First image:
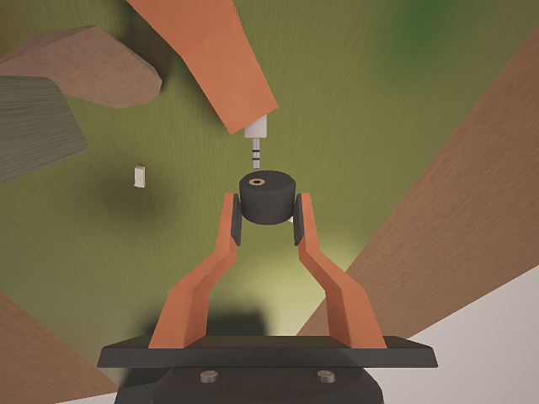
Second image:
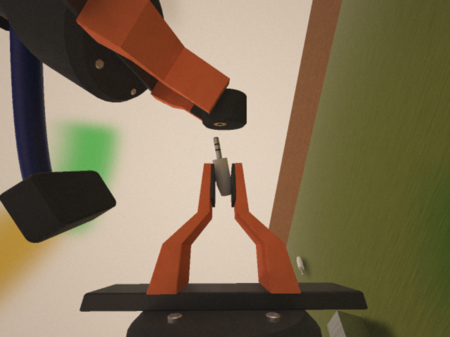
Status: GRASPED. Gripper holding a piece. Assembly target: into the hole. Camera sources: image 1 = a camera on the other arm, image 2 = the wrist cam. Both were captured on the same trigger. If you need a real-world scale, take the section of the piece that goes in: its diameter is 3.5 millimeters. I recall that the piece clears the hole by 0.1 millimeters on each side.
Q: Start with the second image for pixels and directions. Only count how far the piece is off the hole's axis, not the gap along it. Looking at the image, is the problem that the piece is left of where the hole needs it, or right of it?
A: It's left of it.
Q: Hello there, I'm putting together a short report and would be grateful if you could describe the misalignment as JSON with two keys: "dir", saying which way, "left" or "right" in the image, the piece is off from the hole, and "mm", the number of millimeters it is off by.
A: {"dir": "left", "mm": 2.8}
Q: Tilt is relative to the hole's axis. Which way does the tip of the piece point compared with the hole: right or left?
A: Left
